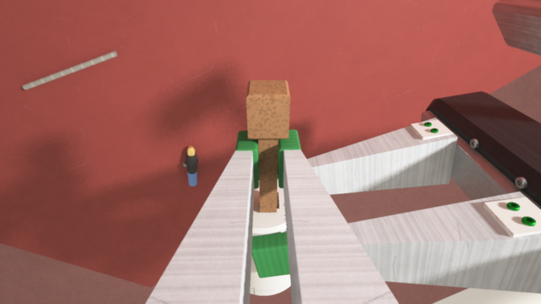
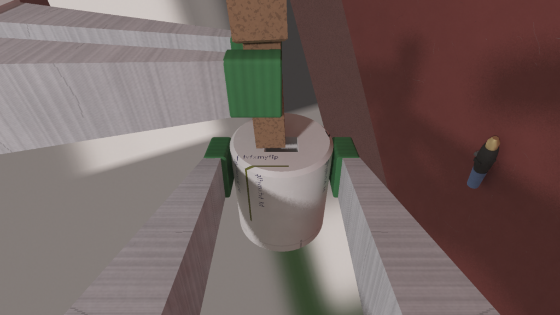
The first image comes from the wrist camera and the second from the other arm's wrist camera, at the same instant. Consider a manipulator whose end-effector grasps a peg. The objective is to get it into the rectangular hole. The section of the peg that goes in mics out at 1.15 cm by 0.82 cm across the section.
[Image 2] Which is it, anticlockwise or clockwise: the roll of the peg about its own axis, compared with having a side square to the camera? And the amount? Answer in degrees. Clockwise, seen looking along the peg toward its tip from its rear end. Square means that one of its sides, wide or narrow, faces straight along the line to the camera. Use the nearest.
5° clockwise
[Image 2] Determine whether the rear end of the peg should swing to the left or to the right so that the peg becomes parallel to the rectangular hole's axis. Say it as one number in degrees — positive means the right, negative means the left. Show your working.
Tip at [271, 141]
50 mm back along its center line: [259, 9]
If it were straight, that would be at [267, 8]
The difference has a component of 7.8 px to the left
At about 3.36 px/mm, that's 7.8 / 3.36 = 2.3 mm
Its rear end leans asin(2.3 / 50) = 3° that way, so its tip points to the right
Final answer: 3
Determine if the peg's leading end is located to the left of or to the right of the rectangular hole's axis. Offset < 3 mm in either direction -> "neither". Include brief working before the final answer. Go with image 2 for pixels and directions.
Tip at [271, 141], rectangular hole at [281, 143]
Gap along the axis ≈ 0.8 mm
Pushed straight in, it lands at [271, 143]
Its miss has a component of 10.3 px to the left
Scale that way ≈ 2.47 px/mm
Offset = 10.3 / 2.47 = 4.2 mm
Final answer: left
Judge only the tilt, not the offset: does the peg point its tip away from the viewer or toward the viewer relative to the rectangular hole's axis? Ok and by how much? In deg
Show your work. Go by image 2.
If it were straight, the peg would be seen about 52° from end-on
It's seen about 52° from end-on
Its rear end leans 52 - 52 = 0°
Final answer: 0°
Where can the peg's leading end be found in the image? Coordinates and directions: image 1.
[268, 204]
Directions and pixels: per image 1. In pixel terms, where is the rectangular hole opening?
[269, 199]
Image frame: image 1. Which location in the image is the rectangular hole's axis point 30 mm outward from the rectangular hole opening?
[268, 150]
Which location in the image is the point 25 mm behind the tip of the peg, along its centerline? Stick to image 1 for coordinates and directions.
[268, 164]
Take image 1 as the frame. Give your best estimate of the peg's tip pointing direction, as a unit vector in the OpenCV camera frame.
[0.00, 0.83, 0.56]
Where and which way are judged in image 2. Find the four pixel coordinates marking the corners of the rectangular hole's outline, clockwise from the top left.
[265, 136], [297, 136], [298, 151], [264, 151]
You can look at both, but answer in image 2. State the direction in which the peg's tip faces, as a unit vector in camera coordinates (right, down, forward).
[0.05, 0.75, 0.66]
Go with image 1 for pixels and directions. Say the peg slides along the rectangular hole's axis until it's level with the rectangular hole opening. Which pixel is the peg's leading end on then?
[268, 205]
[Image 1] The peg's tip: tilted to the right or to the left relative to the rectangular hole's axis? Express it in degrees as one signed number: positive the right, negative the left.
-1
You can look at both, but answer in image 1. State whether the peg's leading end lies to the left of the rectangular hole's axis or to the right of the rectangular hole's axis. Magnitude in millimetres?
0.5 mm left
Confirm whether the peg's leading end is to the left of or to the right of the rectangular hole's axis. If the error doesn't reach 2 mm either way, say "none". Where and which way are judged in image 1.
none
